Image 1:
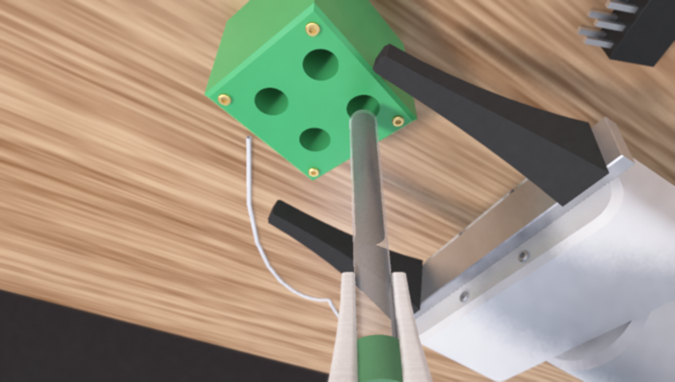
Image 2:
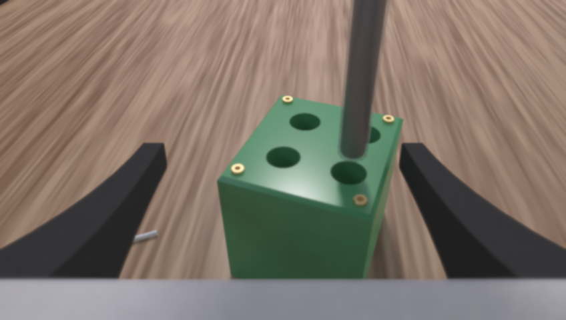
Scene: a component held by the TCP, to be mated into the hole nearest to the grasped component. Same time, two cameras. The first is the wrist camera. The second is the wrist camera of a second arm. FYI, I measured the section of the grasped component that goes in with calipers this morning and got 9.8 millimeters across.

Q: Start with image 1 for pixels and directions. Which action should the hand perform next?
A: It's lined up and straight, so slide it straight in.
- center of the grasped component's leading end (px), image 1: [362, 119]
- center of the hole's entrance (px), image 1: [363, 108]
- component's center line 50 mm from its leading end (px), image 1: [369, 230]
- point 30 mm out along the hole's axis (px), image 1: [366, 165]
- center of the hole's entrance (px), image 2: [348, 172]
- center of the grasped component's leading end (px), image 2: [352, 153]
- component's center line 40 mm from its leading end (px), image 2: [365, 39]
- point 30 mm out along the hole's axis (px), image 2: [357, 96]
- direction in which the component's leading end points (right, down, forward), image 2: [0.01, 0.77, 0.64]
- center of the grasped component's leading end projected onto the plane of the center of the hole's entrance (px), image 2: [350, 170]
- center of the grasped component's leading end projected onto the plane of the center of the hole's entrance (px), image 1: [362, 106]
